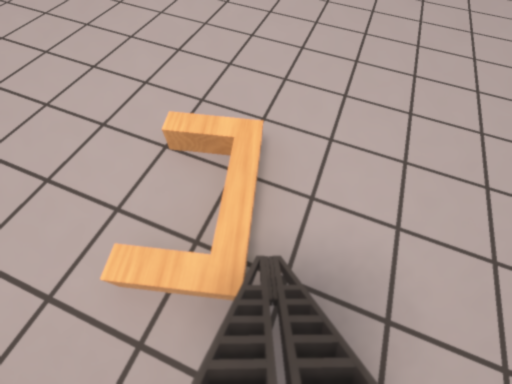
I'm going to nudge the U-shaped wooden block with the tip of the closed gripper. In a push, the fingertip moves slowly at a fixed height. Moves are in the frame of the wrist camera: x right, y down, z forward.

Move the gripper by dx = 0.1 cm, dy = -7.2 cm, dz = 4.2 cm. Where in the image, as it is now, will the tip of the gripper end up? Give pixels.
(266, 131)

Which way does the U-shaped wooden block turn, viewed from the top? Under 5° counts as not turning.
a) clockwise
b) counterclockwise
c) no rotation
c
